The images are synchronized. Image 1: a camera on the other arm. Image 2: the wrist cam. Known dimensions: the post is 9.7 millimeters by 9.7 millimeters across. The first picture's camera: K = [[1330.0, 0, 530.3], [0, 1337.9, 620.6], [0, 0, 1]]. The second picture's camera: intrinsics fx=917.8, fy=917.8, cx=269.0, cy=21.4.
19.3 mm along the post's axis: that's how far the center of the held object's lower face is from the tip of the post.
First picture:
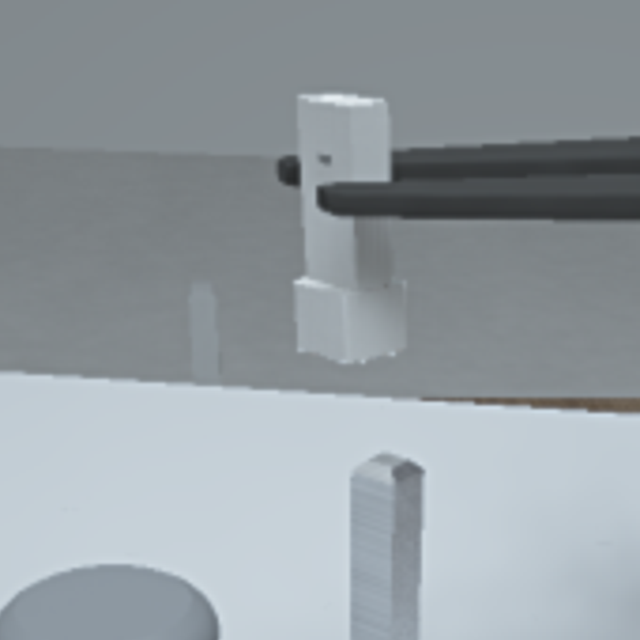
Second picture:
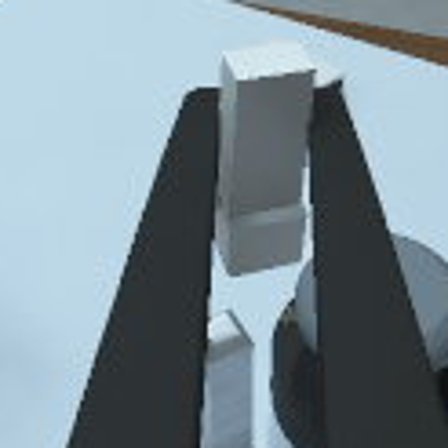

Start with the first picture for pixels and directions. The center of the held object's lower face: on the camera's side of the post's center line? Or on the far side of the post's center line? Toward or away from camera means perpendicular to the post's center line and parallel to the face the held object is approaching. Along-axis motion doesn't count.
Far side
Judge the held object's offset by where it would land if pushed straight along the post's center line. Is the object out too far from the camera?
Yes
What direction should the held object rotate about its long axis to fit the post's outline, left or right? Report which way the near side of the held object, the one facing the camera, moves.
Right
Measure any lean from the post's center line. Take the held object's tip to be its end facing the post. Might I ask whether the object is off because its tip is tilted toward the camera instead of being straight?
Yes
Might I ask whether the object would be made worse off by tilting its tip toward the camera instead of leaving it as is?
Yes
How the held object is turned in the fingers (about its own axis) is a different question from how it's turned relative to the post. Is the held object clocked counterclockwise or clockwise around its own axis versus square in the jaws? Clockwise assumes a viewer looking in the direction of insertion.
Counterclockwise
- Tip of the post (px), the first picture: [388, 459]
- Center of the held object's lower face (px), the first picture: [352, 349]
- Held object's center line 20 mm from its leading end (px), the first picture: [347, 234]
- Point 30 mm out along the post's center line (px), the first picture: [391, 298]
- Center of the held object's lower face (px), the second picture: [253, 242]
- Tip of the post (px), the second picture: [220, 328]
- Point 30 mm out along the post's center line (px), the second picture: [217, 220]
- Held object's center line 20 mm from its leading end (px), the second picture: [260, 161]
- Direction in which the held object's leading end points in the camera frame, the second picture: [-0.07, 0.84, 0.53]
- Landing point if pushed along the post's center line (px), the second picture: [253, 309]
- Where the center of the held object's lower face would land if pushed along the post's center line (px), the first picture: [352, 450]
